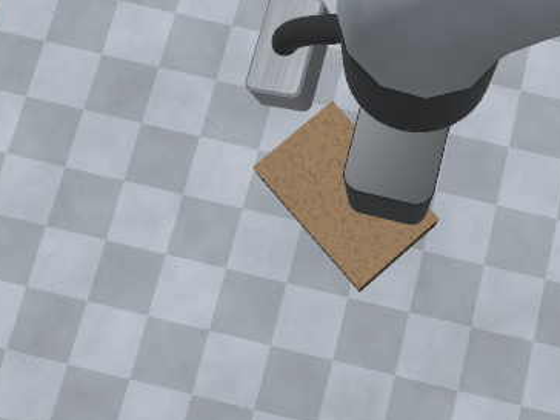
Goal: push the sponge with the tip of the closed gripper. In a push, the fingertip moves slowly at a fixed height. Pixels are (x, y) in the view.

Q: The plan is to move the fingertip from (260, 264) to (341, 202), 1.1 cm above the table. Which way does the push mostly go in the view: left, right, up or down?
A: right

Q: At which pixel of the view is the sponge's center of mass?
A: (346, 196)

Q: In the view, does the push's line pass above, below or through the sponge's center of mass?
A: Through it

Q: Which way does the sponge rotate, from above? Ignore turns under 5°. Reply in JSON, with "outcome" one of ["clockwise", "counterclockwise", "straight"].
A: {"outcome": "straight"}
